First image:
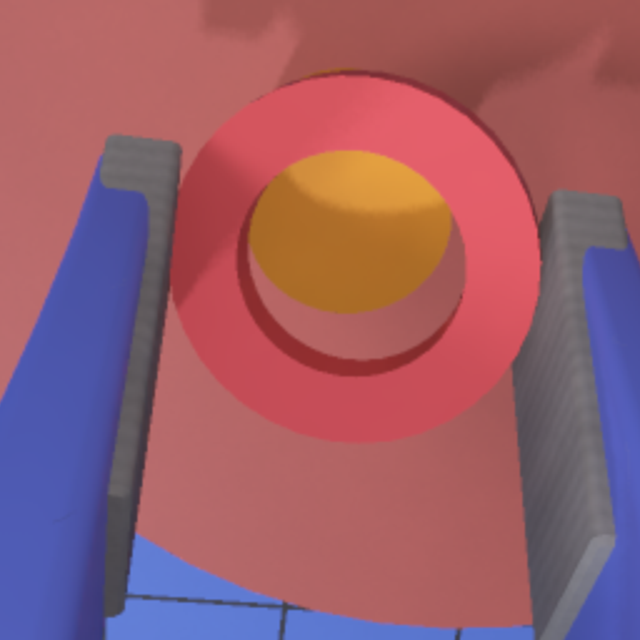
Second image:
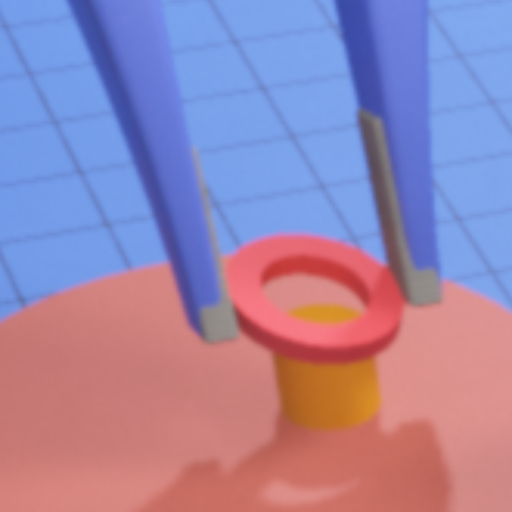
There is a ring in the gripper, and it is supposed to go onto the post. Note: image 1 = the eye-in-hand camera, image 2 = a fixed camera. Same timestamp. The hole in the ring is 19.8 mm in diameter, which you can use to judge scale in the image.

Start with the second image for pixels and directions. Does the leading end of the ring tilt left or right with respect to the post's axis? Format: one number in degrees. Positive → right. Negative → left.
-13.2

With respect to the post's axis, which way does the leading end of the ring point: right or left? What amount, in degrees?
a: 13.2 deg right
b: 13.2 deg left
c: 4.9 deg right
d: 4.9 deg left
b

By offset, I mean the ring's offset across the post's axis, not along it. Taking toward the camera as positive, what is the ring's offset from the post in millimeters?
-0.9 mm

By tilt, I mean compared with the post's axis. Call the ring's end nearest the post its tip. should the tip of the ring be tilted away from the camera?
no

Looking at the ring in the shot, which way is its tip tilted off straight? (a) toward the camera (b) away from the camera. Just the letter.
b

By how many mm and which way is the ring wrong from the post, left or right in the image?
0.9 mm left

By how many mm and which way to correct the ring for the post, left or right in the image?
0.9 mm right
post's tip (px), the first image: (349, 221)
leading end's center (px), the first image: (357, 252)
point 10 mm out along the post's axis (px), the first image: (353, 269)
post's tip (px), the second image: (320, 330)
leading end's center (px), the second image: (312, 309)
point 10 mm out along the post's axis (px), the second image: (313, 285)
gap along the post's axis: 4.3 mm
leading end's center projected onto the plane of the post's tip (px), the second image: (315, 328)
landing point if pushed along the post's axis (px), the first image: (355, 233)

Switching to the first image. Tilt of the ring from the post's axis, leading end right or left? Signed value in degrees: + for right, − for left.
+9.0

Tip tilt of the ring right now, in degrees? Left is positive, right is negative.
-9.0°
